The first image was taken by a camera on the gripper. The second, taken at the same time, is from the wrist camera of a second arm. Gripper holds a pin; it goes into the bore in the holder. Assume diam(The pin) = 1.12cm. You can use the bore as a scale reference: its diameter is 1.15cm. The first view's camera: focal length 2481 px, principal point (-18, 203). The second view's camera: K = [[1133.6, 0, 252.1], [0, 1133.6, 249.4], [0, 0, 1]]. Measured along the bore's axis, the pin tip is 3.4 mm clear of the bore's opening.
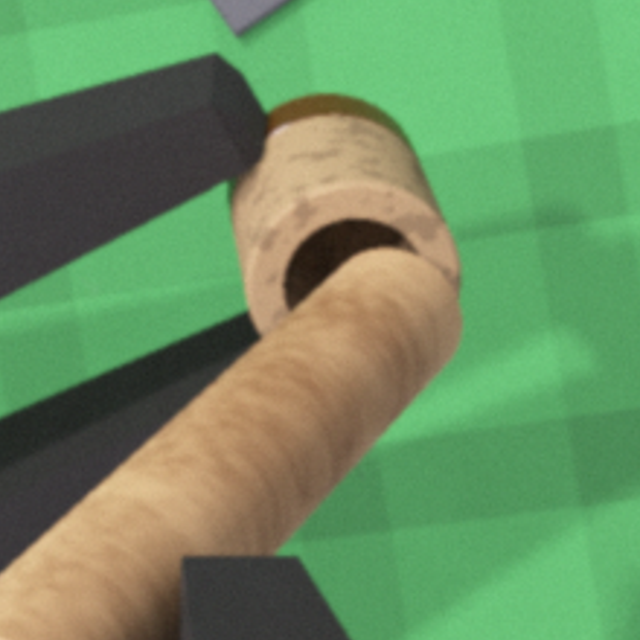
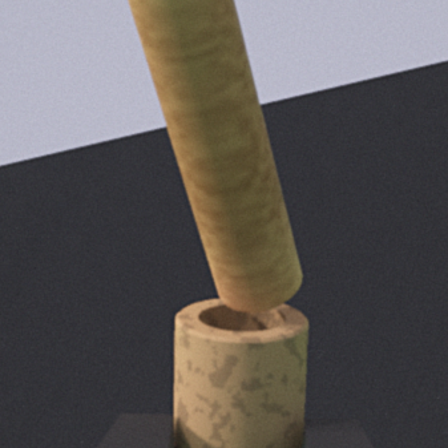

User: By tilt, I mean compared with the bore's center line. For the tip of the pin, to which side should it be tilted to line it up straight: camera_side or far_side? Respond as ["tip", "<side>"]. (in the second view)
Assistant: ["tip", "camera_side"]

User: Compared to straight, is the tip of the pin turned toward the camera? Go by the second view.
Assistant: No

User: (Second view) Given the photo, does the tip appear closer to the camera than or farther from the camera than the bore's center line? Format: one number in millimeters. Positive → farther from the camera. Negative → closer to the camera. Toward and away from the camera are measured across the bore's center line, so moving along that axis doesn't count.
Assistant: 2.2

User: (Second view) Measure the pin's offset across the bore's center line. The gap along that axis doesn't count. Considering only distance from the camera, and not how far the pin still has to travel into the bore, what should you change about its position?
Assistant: Move it closer to the camera

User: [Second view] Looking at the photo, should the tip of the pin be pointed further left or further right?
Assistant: It should be pointed further left.

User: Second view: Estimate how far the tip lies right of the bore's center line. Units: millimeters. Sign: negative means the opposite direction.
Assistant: 2.5

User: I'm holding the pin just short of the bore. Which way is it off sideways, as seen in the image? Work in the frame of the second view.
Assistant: Right.
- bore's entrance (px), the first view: (354, 284)
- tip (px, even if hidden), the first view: (397, 312)
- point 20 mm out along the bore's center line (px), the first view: (385, 386)
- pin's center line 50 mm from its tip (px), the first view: (133, 576)
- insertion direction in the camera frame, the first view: [0.02, -0.35, 0.94]
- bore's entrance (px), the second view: (241, 317)
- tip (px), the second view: (261, 288)
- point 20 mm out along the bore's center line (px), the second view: (246, 166)
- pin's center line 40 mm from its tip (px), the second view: (186, 17)
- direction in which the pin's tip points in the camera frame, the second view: [0.21, 0.77, 0.60]
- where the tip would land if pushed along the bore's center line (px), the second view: (260, 312)
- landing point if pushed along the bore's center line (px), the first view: (392, 296)

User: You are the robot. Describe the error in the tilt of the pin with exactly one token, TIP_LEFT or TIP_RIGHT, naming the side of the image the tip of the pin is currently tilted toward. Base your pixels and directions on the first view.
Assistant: TIP_RIGHT

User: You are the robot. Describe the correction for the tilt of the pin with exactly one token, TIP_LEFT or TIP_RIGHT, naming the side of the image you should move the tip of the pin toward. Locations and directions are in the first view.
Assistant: TIP_LEFT
